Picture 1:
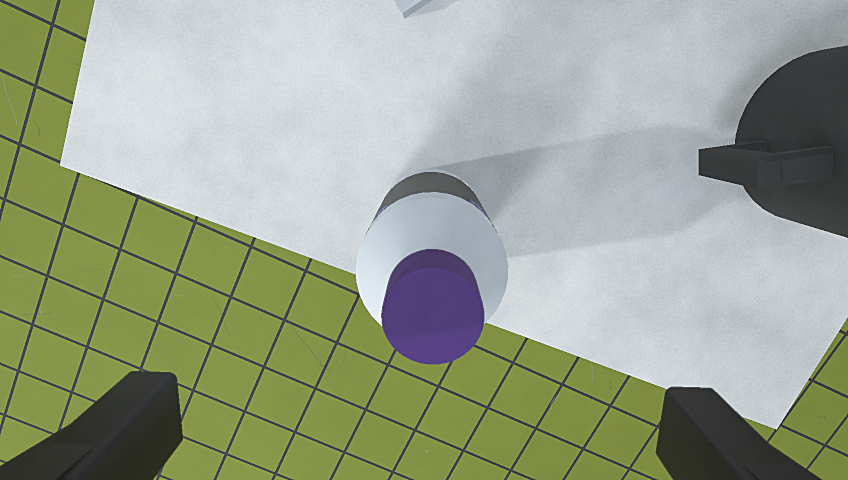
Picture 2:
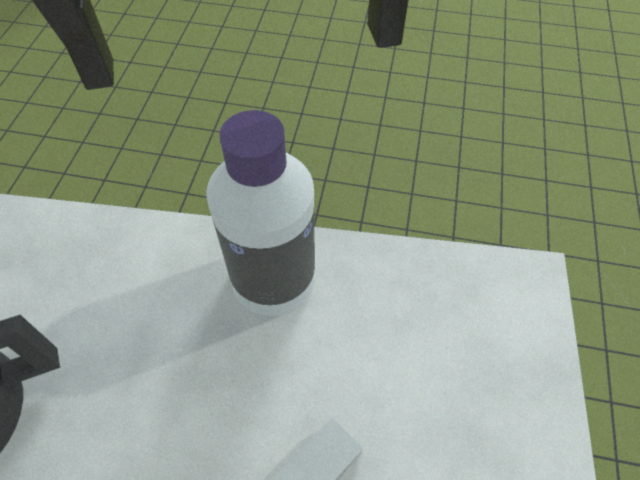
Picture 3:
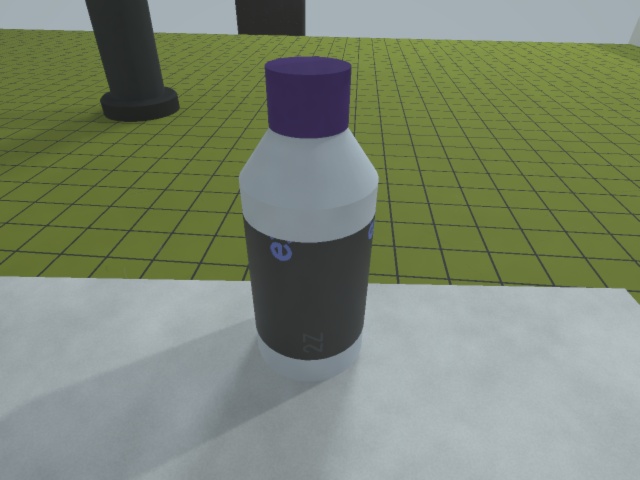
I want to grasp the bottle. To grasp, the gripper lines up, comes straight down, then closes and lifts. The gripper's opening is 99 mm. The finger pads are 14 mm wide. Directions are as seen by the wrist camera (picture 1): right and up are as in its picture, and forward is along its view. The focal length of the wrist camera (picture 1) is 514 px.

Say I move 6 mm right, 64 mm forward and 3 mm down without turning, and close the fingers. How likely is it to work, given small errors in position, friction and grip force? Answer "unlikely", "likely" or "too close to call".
unlikely

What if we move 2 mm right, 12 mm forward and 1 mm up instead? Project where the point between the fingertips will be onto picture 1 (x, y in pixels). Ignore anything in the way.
(428, 393)

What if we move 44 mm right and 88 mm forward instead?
(536, 335)

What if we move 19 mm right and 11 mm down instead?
(510, 469)

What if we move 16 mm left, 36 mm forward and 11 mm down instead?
(363, 409)

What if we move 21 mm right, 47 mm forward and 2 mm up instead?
(491, 353)

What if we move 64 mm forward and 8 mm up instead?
(421, 323)

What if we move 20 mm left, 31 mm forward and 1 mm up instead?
(347, 372)

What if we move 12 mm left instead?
(363, 414)
